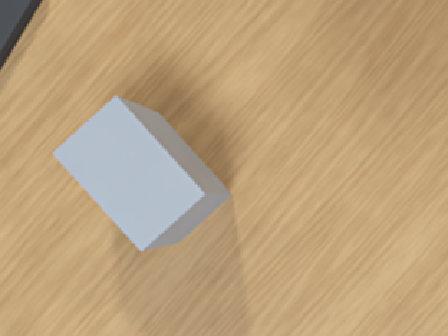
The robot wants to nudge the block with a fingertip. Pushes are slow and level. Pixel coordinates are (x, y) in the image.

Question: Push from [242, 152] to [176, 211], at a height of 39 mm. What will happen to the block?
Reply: It slides, and turns clockwise by about 35° (seen from above).
